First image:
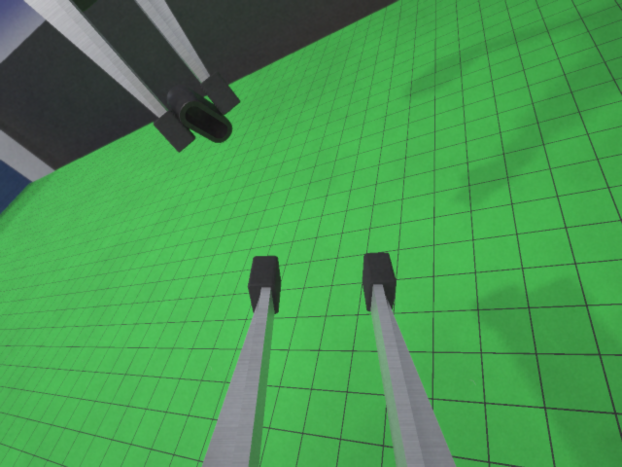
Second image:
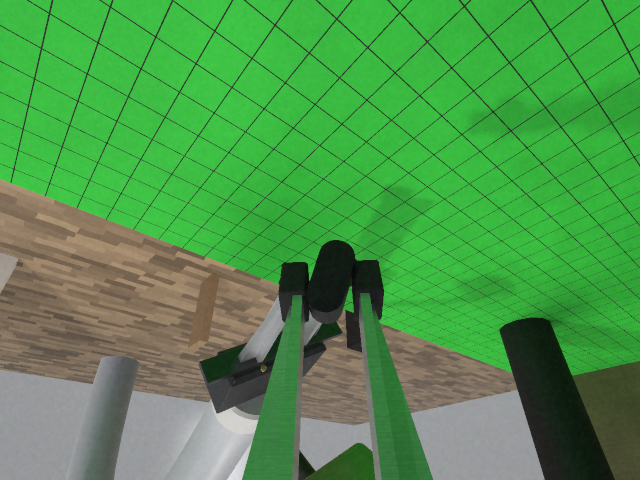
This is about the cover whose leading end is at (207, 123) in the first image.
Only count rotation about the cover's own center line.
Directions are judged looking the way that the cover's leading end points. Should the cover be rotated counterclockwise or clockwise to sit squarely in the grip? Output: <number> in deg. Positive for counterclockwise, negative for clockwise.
18

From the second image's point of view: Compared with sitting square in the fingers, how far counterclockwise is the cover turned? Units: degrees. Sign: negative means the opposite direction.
-18

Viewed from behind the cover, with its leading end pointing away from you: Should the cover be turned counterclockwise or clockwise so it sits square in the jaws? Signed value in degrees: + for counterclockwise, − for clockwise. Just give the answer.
18

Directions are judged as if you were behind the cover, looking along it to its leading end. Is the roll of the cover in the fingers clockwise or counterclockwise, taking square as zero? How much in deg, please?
clockwise, 18 deg
